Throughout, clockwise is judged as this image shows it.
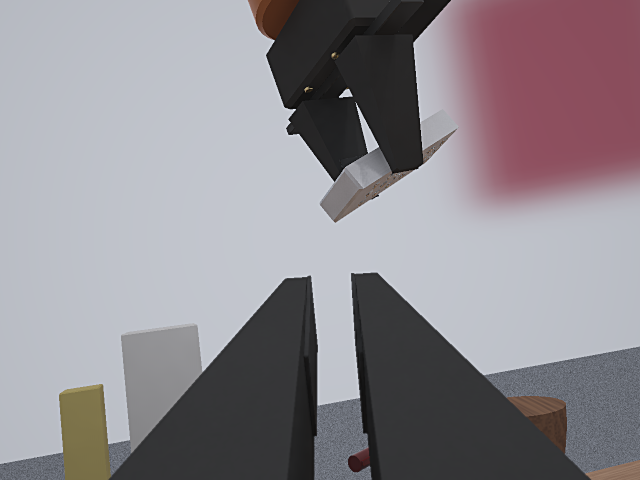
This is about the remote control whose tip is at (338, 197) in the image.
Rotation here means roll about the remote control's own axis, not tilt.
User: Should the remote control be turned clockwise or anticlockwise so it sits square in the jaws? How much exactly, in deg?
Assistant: clockwise, 9°
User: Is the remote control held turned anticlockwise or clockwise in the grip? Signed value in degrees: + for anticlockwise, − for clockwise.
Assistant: 9
